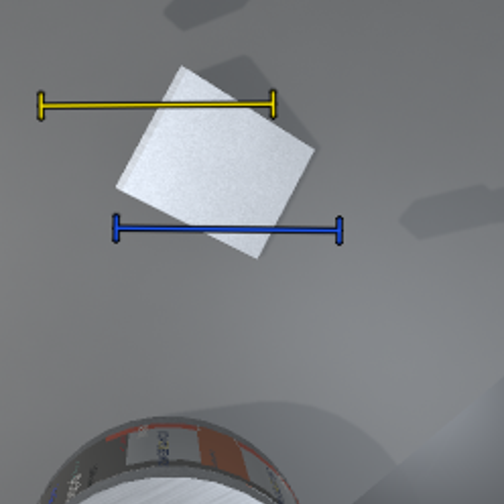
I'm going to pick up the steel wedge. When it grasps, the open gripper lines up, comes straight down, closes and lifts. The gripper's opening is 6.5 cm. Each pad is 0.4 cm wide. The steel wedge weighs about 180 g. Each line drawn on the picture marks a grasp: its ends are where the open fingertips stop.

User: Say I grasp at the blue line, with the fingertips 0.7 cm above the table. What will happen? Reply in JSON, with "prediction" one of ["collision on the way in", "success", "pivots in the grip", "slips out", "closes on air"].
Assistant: {"prediction": "slips out"}
